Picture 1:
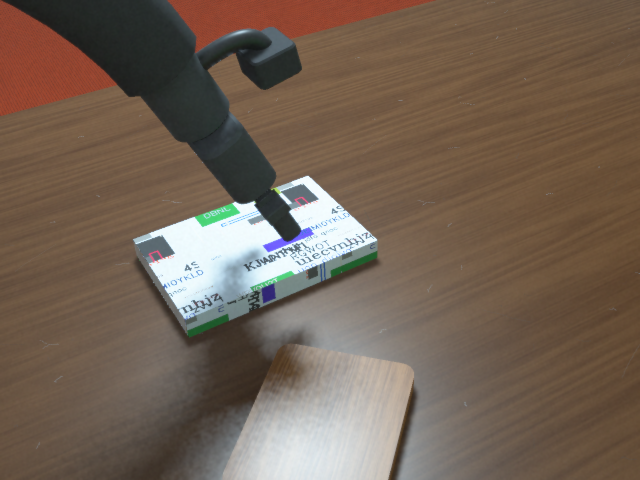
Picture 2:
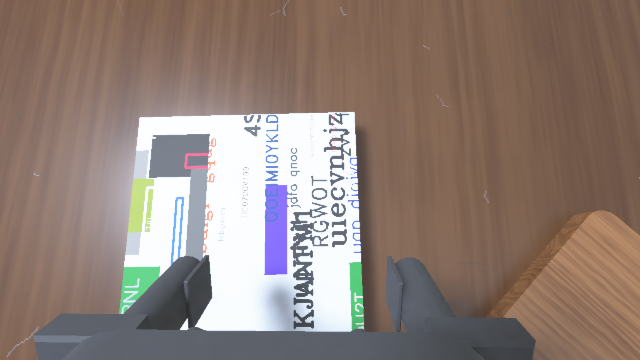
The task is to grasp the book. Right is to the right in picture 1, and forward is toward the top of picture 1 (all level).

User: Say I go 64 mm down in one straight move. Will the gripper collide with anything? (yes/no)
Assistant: yes
